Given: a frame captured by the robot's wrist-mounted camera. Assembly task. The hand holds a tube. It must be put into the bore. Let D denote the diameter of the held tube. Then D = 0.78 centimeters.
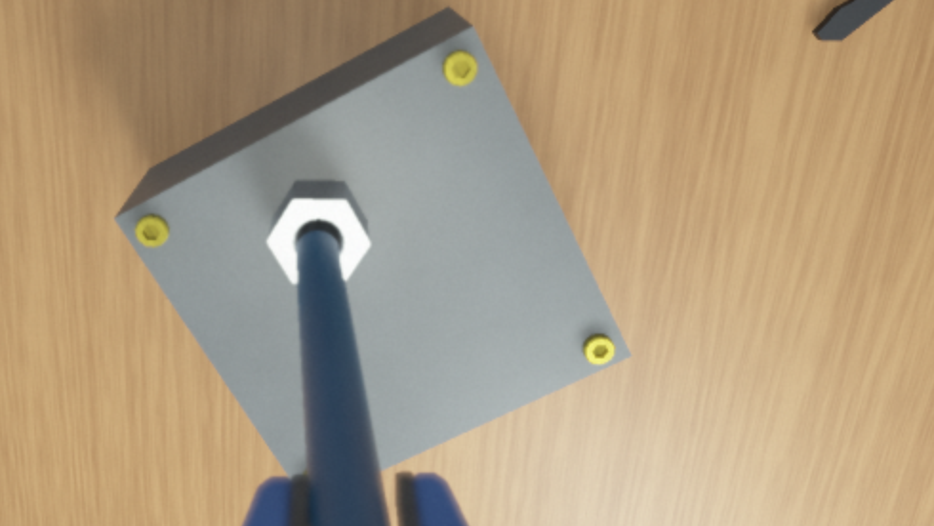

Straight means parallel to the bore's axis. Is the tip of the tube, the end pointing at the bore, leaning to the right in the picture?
No
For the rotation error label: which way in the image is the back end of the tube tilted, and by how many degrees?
Right, 4°
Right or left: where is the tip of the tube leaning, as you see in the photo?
left
